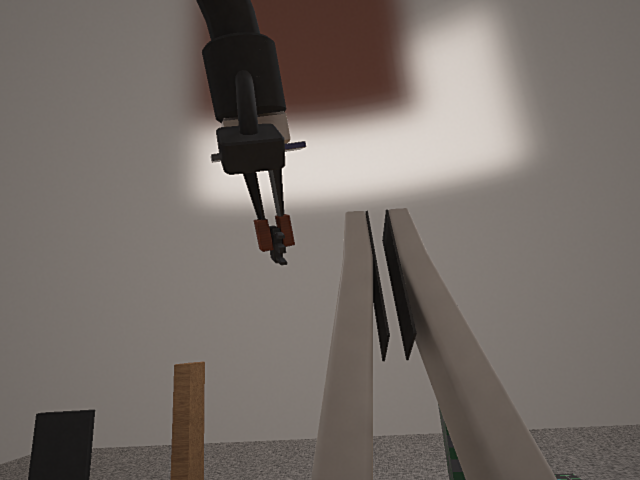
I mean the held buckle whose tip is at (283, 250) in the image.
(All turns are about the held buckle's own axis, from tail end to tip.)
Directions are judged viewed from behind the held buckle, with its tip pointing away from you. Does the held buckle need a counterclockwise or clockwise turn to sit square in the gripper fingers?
Clockwise
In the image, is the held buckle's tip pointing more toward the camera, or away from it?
Toward
